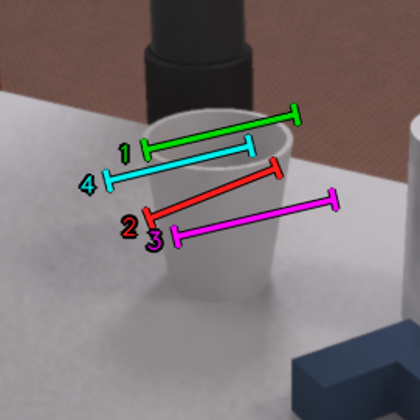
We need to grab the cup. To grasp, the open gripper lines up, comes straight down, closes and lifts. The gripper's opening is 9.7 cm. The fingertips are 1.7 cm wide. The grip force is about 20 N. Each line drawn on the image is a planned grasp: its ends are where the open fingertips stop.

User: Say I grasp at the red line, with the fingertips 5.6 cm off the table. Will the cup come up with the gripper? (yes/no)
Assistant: yes
